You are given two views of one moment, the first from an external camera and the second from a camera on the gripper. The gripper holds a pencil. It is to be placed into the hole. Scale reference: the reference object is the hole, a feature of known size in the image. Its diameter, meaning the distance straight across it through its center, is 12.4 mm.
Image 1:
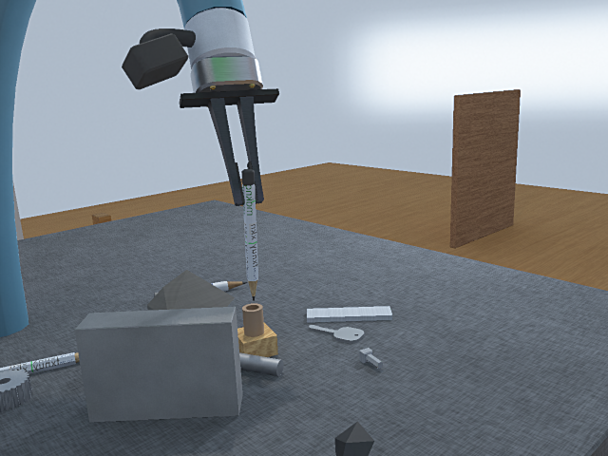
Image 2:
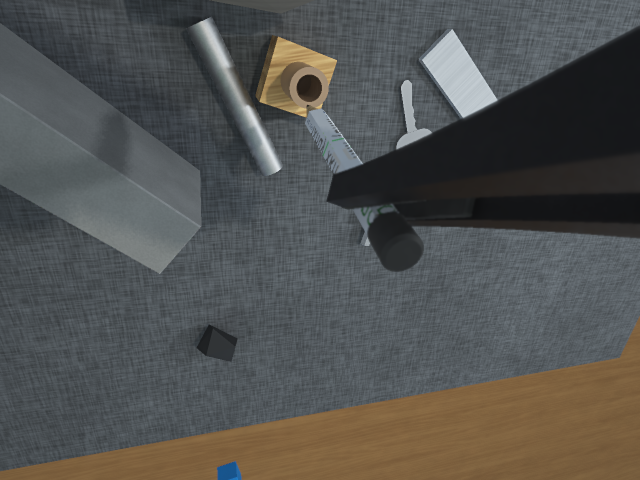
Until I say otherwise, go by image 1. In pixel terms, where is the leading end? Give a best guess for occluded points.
(253, 300)

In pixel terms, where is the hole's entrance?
(252, 307)

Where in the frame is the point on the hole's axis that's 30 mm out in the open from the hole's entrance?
(250, 276)

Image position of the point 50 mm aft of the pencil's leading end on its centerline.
(251, 249)

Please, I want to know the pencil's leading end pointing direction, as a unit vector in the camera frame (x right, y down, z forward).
[0.01, 0.94, 0.35]

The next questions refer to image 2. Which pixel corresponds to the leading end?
(307, 105)

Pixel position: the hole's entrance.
(309, 88)

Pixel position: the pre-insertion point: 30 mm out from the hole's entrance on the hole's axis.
(325, 99)

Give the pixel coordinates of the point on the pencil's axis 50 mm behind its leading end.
(332, 144)

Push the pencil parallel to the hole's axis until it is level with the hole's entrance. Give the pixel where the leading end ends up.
(303, 102)

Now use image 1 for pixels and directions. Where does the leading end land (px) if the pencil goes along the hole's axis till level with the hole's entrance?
(254, 310)

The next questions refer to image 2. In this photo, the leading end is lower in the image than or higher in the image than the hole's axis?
lower

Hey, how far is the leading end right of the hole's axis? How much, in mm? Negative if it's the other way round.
-3.0

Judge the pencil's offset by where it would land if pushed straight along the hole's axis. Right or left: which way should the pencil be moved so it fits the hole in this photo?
right

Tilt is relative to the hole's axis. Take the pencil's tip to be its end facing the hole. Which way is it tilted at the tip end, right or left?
right

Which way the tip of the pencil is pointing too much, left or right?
It points too much to the right.

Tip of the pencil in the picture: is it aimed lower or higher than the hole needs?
higher

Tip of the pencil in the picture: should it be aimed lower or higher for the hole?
lower

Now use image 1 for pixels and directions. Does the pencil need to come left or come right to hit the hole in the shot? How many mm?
Left, 1.6 mm

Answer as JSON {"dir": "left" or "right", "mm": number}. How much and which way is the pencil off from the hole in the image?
{"dir": "right", "mm": 1.6}
